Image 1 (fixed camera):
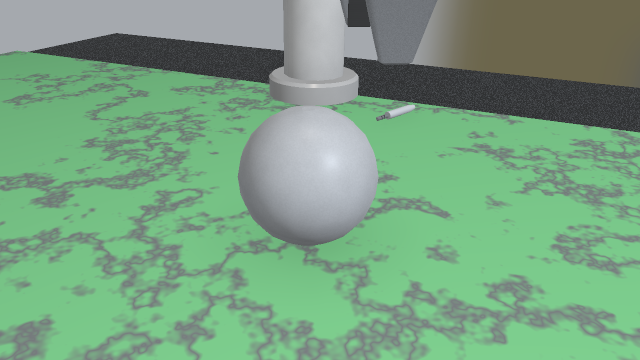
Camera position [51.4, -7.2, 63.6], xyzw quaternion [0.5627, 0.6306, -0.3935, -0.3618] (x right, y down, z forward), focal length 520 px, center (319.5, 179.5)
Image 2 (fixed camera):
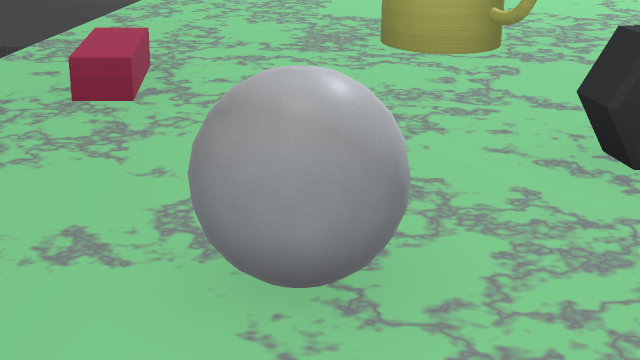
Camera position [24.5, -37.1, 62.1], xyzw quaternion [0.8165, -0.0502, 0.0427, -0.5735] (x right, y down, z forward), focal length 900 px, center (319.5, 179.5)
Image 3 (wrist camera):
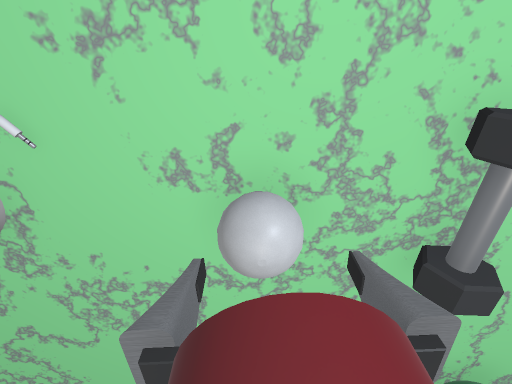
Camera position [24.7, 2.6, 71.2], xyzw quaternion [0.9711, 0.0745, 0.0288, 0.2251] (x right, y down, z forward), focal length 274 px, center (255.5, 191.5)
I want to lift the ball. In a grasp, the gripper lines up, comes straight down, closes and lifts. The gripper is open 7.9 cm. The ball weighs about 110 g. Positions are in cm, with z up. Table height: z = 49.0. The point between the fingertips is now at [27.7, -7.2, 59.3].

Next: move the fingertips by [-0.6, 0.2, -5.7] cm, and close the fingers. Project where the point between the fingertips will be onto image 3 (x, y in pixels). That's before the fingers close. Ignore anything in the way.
[262, 208]

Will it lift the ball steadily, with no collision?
No.

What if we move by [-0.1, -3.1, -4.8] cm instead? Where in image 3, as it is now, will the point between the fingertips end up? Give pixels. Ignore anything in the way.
[261, 251]

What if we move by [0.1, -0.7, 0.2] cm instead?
[276, 275]

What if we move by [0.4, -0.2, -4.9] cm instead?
[275, 219]

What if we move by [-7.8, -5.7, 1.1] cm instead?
[128, 336]
